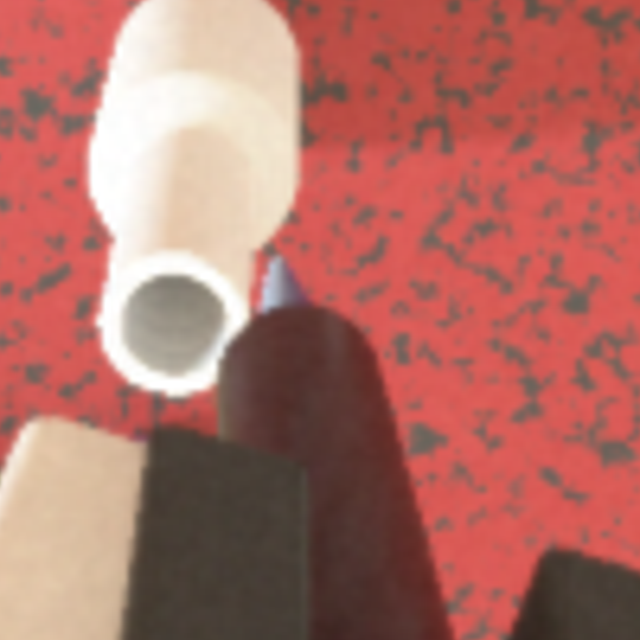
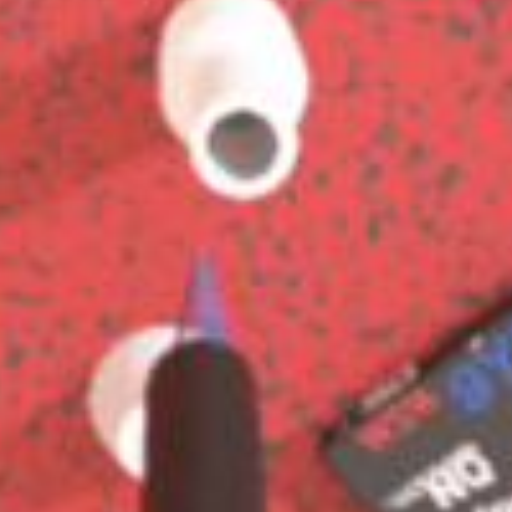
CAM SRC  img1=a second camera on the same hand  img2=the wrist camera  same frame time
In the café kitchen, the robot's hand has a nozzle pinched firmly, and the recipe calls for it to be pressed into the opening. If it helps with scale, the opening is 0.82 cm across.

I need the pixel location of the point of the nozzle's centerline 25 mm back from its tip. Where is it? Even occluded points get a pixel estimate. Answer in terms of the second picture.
(200, 358)

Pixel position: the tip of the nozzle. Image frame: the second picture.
(198, 256)

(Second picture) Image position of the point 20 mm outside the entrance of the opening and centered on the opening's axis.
(249, 187)

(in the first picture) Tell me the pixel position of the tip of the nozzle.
(279, 265)

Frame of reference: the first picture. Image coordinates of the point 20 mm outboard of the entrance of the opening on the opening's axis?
(161, 431)

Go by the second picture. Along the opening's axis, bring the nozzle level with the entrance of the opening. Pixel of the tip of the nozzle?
(197, 236)

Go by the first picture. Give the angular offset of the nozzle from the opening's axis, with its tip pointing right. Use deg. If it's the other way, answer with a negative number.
-2.1

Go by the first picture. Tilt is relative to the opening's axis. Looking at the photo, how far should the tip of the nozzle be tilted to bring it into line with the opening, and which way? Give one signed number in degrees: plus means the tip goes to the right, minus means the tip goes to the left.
2.1°

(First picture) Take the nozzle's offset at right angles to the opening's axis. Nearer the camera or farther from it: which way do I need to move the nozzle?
Farther from it.

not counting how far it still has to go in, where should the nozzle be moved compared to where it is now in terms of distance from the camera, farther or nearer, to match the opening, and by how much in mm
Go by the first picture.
farther, 8.2 mm

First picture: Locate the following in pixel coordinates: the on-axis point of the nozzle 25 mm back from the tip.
(293, 355)

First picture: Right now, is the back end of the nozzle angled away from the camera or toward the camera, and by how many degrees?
Toward the camera, 6.8 degrees

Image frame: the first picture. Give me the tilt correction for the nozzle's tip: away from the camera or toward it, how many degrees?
Toward the camera, 6.8°

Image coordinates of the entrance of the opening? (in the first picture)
(174, 325)

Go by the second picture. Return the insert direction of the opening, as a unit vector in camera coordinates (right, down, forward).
[0.04, -0.23, 0.97]

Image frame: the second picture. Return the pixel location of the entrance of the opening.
(242, 146)

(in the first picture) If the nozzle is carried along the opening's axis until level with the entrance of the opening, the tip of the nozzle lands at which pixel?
(280, 226)

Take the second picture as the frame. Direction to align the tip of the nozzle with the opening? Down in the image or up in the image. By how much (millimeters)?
up, 9.9 mm
